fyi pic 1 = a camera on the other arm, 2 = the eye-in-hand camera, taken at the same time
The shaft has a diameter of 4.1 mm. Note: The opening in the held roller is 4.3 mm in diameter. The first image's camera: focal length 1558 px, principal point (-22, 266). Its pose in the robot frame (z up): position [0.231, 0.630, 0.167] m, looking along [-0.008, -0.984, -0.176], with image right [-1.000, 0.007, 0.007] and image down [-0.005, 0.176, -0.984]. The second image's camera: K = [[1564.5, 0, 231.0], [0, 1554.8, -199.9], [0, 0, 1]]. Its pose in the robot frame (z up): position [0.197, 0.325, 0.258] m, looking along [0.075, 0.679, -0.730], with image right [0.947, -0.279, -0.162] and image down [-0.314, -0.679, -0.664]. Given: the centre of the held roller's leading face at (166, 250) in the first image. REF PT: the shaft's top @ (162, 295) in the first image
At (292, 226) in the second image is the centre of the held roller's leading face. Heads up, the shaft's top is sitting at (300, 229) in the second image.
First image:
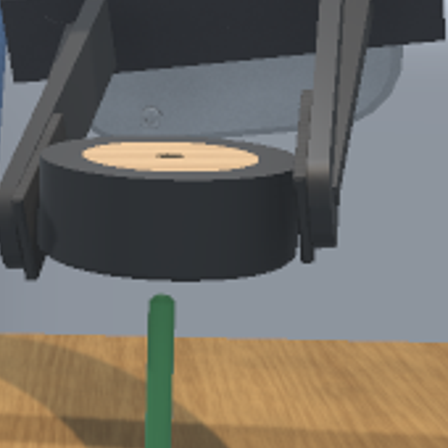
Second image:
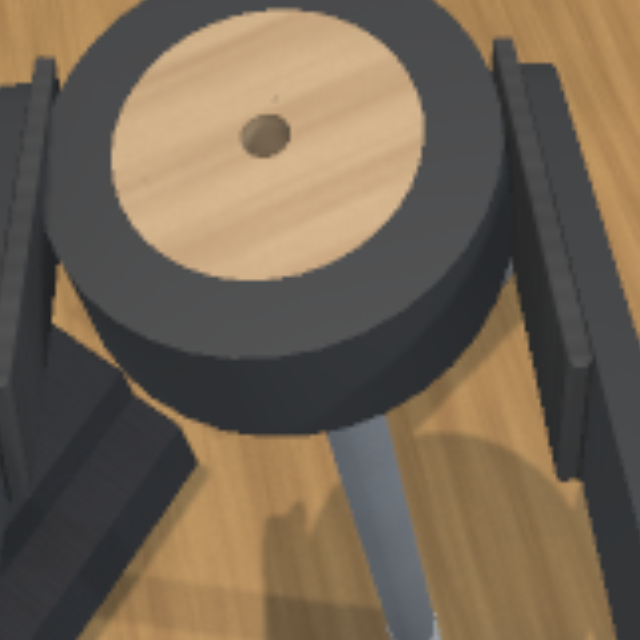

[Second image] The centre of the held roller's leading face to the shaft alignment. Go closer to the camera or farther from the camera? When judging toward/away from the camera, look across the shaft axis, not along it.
Farther
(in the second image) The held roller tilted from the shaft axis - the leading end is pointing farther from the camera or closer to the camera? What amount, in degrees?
Closer, 3.7°
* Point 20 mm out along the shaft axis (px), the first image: (165, 165)
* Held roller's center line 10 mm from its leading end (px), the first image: (168, 187)
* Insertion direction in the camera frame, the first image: [-0.01, 0.98, 0.18]
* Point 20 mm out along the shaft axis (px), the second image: (270, 121)
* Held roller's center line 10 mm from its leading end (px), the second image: (274, 166)
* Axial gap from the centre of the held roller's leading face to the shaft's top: 6.5 mm
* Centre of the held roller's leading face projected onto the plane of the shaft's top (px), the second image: (302, 258)
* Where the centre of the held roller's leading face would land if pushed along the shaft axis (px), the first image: (164, 292)
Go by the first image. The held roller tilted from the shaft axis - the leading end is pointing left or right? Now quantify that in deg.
Left, 0.7°
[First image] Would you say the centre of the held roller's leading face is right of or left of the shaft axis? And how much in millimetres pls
Right, 0.4 mm
